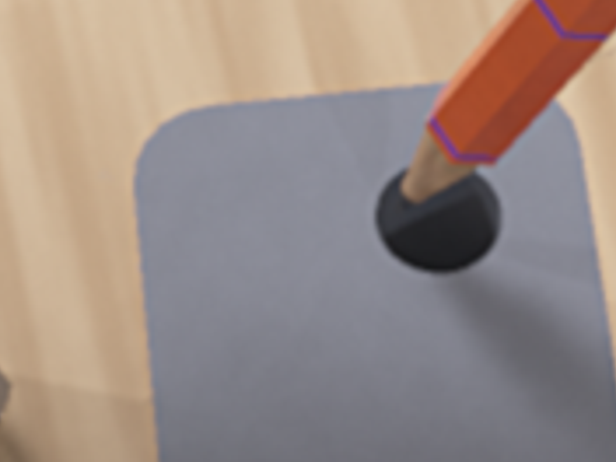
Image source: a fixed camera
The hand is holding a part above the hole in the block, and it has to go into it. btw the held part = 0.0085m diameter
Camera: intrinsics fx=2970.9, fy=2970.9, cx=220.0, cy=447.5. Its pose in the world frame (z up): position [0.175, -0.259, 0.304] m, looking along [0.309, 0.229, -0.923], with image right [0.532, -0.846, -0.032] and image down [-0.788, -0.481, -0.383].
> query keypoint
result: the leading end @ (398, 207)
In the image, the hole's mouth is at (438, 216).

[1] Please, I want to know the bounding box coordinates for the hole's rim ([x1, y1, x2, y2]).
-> [374, 160, 502, 274]
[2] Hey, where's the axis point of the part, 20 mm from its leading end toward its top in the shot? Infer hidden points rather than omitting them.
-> (473, 121)
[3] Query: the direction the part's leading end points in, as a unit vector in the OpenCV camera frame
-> [-0.28, 0.32, 0.90]
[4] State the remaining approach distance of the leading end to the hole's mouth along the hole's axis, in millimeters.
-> 3.3 mm
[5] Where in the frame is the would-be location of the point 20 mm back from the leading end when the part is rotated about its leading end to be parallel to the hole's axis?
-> (403, 106)
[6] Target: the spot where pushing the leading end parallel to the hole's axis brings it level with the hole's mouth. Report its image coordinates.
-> (397, 223)
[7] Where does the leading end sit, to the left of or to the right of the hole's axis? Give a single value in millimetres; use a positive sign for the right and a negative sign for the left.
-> -3.9
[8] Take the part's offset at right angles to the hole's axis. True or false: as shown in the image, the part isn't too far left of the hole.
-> False
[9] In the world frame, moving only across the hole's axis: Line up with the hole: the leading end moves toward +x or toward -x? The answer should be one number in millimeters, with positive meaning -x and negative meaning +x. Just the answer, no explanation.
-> -2.7
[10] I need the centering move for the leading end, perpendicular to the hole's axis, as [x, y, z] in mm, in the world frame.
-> [2.7, -3.0, 0.0]
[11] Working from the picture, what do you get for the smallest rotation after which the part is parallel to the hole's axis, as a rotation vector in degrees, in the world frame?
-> [-17, -7, 0]
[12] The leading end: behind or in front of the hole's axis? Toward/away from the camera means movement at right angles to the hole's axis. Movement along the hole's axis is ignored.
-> in front
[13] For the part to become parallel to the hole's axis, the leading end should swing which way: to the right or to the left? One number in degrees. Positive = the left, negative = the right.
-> -19
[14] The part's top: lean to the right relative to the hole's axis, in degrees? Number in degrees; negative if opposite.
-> 19
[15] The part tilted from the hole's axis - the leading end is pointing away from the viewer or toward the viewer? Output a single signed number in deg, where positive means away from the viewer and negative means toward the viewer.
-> 2
